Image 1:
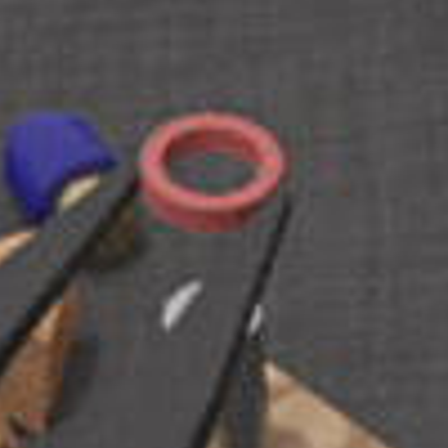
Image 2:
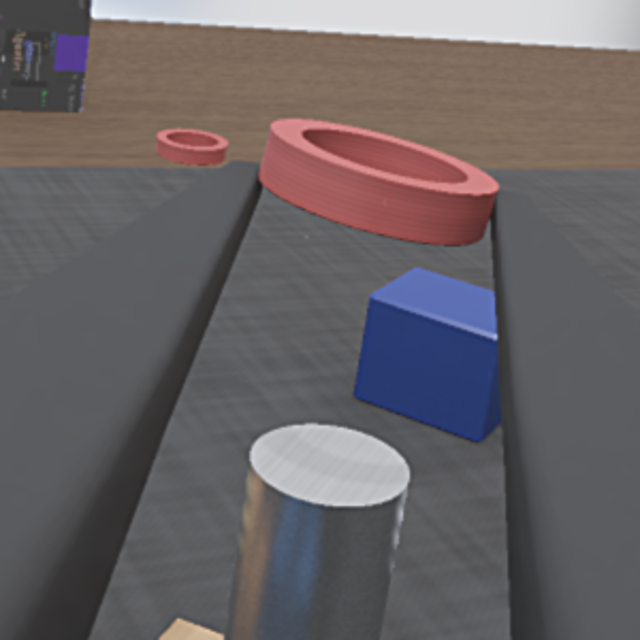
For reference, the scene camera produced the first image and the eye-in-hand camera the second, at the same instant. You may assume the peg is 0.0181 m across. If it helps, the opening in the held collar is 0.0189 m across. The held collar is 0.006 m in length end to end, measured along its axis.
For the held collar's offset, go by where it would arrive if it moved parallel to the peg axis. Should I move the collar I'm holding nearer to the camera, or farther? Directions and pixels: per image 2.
I should move it nearer.
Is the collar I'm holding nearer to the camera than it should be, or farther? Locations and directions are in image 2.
It's farther than it should be.
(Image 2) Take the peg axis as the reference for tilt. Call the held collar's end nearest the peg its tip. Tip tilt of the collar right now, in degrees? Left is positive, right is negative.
+6°
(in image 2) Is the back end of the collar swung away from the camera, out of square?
Yes
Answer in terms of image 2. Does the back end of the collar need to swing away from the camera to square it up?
No
